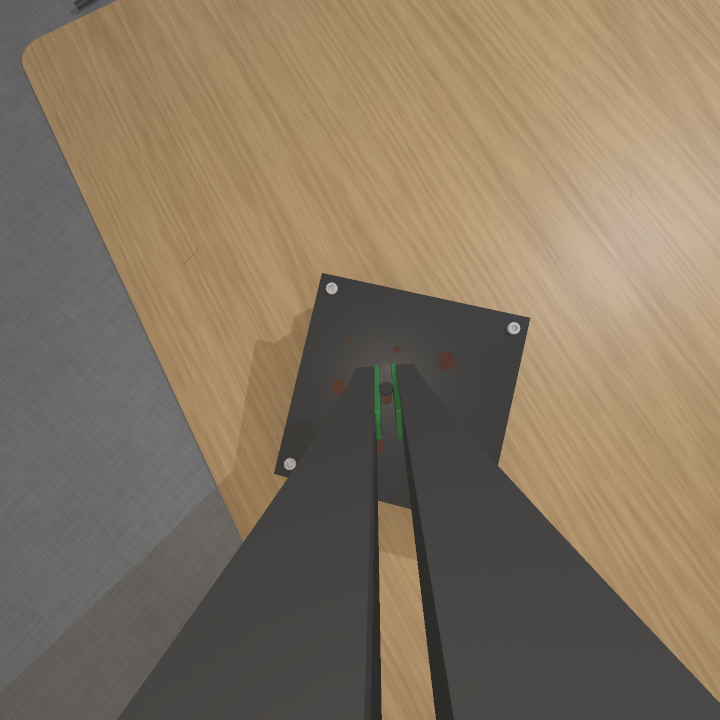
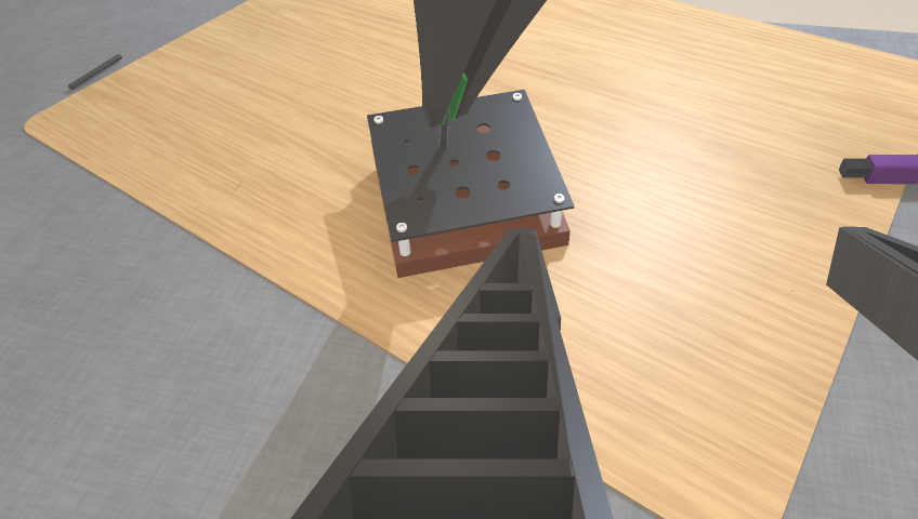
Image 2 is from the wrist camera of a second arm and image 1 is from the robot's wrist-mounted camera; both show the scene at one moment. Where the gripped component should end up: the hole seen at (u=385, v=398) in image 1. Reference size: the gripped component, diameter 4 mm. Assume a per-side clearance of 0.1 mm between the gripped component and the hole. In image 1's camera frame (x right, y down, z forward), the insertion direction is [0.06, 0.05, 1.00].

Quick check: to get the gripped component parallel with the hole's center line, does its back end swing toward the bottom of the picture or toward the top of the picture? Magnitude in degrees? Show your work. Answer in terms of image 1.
Tip at [385, 368]
30 mm back along its center line: [385, 381]
If it were straight, that would be at [384, 365]
The difference has a component of 15.4 px toward the bottom of the picture
At about 3.16 px/mm, that's 15.4 / 3.16 = 4.9 mm
Its back end leans asin(4.9 / 30) = 9° that way, so its tip points toward the top of the picture
Answer: 9 deg up
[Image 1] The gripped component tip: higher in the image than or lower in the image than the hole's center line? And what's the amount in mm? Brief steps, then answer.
Tip at [385, 368], hole at [385, 398]
Gap along the axis ≈ 0.4 mm
Pushed straight in, it lands at [385, 368]
Its miss has a component of 29.6 px toward the top of the picture
Scale that way ≈ 2.56 px/mm
Offset = 29.6 / 2.56 = 11.6 mm
Answer: 11.6 mm higher
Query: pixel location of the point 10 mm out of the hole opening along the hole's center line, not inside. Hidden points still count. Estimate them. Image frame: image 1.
[385, 399]
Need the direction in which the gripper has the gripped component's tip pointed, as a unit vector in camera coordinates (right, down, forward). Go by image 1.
[0.05, -0.11, 0.99]
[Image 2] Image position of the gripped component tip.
[443, 146]
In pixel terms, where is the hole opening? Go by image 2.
[453, 162]
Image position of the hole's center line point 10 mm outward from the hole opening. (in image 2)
[453, 147]
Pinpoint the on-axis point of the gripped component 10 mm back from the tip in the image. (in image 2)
[443, 133]
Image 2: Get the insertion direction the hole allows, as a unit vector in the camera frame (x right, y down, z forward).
[0.02, 0.59, 0.81]
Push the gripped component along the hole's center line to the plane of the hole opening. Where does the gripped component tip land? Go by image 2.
[443, 147]
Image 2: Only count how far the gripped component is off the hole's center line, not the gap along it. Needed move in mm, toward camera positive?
10.5 mm
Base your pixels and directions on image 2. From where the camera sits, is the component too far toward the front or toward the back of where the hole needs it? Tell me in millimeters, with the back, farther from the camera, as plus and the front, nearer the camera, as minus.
+10.5 mm
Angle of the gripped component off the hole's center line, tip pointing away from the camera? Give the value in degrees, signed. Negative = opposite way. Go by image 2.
8
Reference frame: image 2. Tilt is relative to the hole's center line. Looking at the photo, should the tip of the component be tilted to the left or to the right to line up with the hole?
To the right.
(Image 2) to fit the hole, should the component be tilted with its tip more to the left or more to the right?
right
